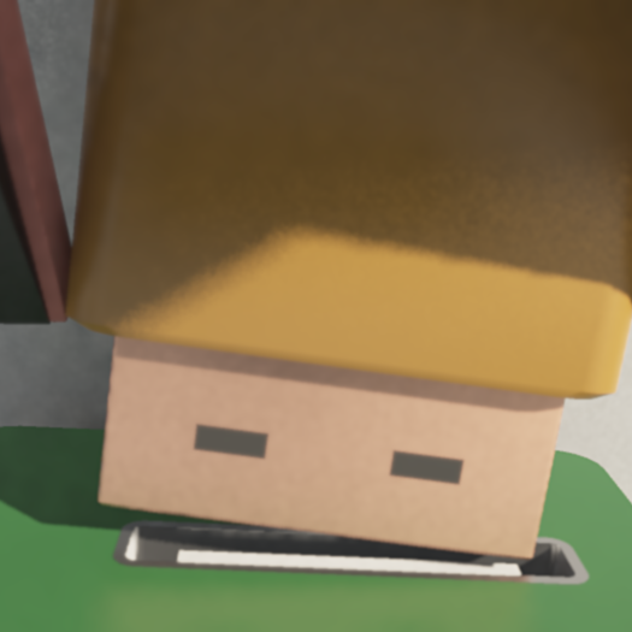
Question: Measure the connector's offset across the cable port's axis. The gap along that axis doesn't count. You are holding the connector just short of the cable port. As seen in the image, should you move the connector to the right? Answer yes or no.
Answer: Yes
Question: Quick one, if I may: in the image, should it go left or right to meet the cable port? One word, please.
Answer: right
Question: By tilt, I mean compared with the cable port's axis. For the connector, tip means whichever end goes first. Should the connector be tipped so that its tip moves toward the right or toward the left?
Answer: Its tip should move toward the right.
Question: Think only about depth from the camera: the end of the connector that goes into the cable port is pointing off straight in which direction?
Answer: Toward the camera
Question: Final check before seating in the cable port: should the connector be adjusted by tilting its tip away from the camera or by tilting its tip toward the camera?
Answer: It should be adjusted by tilting its tip 9° away from the camera.
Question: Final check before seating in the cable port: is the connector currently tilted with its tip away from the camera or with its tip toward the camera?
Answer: It is tilted with its tip 9° toward the camera.
